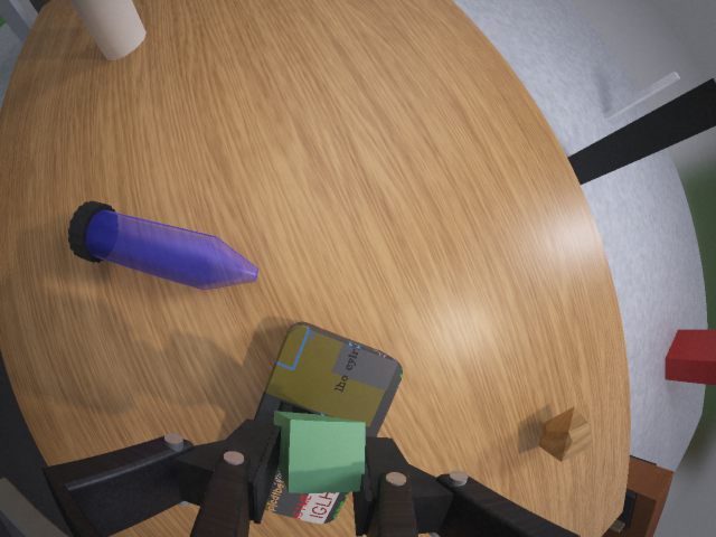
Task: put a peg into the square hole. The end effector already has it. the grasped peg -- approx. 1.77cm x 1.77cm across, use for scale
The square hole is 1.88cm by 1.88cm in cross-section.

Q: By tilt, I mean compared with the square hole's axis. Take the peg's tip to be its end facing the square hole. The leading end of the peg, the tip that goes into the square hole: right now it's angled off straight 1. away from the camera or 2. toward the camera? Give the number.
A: 1
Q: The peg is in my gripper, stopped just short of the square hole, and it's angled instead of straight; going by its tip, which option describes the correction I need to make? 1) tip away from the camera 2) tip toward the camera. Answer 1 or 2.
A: 2
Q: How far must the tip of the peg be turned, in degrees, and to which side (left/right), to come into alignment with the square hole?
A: 7 degrees, right
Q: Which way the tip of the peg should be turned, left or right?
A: It should be turned to the right.
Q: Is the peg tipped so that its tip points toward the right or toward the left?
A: Its tip points toward the left.
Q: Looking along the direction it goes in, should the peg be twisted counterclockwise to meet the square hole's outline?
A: No.
